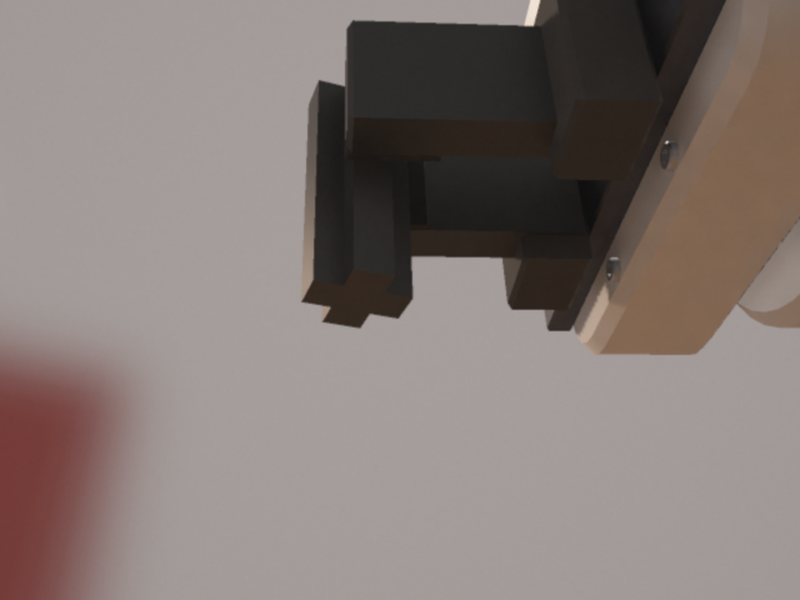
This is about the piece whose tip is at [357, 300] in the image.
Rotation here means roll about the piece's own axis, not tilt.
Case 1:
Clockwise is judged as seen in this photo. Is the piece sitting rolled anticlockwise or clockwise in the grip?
Clockwise
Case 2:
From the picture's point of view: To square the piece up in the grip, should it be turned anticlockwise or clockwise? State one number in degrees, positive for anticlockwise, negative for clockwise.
+16.3
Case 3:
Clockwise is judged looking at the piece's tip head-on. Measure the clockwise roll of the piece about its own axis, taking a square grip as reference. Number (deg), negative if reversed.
+16.3
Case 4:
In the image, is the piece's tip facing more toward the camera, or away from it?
Toward
